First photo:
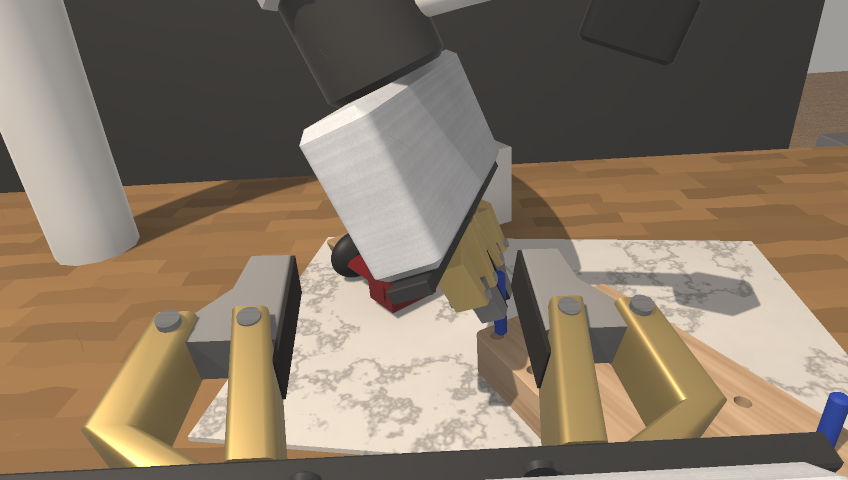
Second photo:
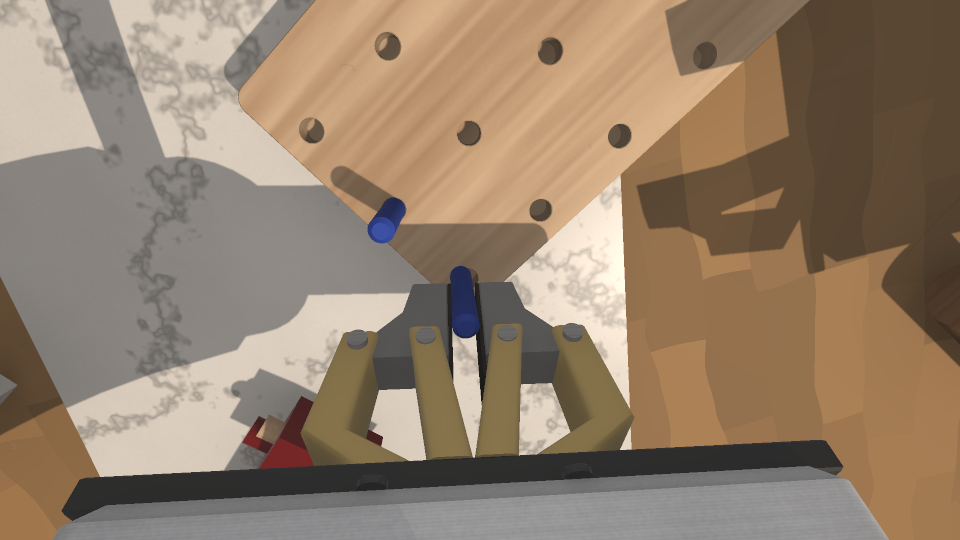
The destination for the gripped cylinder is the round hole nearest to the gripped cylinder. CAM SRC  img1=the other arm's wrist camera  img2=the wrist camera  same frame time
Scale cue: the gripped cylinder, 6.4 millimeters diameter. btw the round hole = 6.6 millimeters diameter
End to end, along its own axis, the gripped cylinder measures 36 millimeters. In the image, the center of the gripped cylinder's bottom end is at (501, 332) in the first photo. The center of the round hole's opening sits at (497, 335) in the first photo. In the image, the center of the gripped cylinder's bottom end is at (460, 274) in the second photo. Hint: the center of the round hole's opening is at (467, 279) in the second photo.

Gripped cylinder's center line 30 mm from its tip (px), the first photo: (498, 282)
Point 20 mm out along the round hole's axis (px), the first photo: (496, 302)
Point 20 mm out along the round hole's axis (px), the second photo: (470, 304)
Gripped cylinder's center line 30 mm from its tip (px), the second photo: (465, 317)
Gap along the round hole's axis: 0.4 mm
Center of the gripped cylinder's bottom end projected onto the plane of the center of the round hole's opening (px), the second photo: (460, 274)
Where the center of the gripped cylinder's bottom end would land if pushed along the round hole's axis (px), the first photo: (501, 333)

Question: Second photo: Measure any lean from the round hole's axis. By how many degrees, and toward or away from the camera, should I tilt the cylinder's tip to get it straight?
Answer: 1.7 degrees, away from the camera.

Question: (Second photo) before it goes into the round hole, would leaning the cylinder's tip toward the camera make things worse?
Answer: yes

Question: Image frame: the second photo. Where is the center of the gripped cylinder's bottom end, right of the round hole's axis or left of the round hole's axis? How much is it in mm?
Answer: Left, 1.9 mm

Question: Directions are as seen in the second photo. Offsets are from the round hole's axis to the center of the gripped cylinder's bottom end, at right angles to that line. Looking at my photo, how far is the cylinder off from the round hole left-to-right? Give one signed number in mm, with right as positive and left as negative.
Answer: -1.9 mm

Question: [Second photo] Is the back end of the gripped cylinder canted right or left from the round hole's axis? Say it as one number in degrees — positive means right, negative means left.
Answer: 0.5
